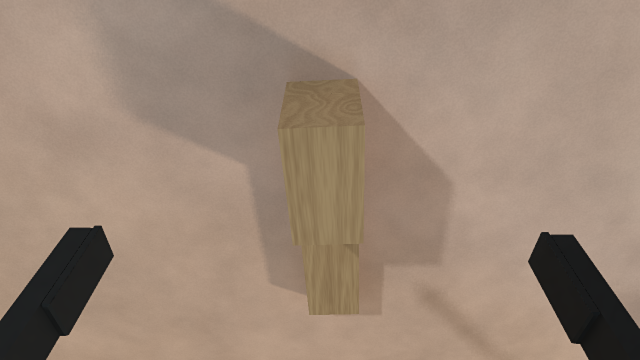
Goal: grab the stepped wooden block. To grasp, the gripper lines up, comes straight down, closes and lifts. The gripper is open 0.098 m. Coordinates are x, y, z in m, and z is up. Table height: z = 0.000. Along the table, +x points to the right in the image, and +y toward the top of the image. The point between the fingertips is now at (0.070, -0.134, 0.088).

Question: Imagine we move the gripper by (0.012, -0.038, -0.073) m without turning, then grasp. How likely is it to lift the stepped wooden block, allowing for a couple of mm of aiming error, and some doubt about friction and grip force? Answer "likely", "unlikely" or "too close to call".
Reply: likely

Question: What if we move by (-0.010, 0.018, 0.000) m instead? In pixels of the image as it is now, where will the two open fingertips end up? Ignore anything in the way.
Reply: (33, 176) and (512, 182)
